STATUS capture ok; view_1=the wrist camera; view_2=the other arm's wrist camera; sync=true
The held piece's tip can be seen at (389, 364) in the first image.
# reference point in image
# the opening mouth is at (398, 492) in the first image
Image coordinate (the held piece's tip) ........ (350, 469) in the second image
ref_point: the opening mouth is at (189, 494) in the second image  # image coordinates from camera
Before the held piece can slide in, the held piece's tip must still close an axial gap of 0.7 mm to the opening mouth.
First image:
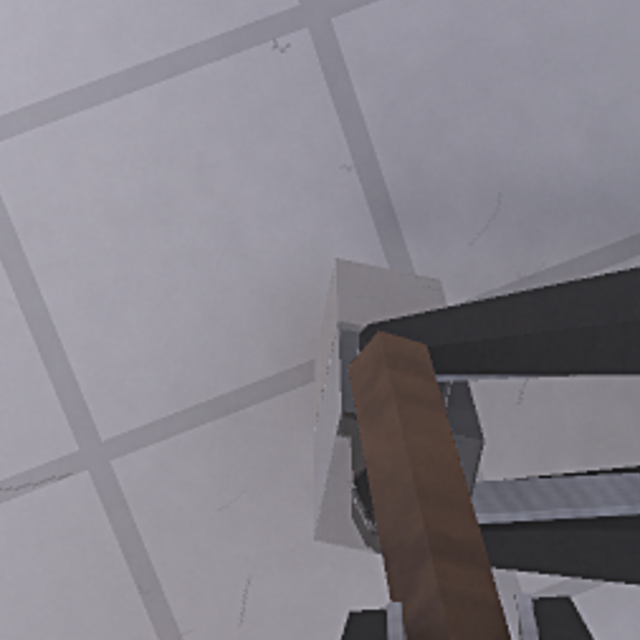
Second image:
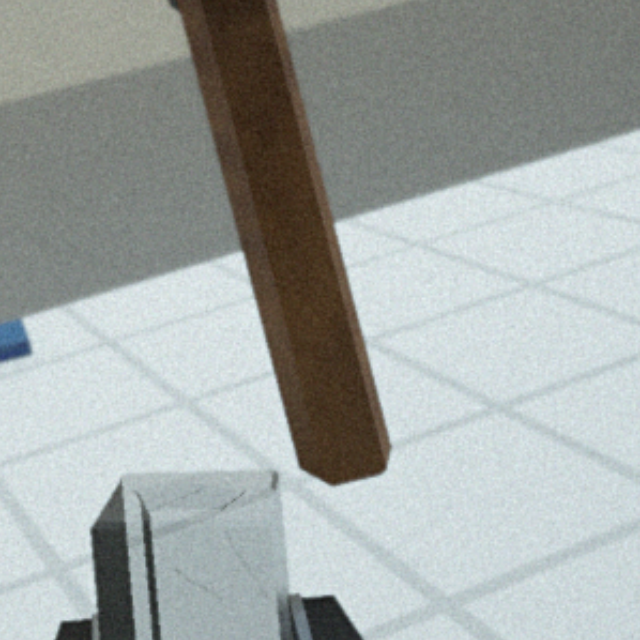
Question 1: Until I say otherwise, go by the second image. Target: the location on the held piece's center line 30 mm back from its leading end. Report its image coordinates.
(251, 90)
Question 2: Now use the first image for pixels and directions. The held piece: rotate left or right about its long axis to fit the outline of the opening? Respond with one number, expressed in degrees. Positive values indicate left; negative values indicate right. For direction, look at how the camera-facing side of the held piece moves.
-10.4
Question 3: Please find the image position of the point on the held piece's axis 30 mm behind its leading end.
(441, 580)
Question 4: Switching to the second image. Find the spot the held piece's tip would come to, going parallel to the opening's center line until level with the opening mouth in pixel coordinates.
(350, 478)
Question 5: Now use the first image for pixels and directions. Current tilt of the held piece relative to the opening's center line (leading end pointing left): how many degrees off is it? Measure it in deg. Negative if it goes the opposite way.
3.0
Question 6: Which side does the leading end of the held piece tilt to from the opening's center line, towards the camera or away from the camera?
Towards
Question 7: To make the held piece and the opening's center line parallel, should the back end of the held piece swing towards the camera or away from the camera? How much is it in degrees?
Towards, 10.3°
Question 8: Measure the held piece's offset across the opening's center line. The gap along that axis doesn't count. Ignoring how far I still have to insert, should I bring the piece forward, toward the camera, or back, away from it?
I should bring it back.
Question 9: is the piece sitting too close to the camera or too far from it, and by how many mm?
too close to the camera, 12.5 mm
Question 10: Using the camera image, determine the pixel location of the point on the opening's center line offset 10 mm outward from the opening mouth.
(404, 544)
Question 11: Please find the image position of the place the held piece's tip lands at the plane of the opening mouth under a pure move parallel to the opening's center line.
(389, 361)
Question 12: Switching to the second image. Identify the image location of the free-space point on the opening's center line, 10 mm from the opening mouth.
(177, 362)
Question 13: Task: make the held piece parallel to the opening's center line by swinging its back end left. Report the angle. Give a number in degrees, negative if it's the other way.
-9.2
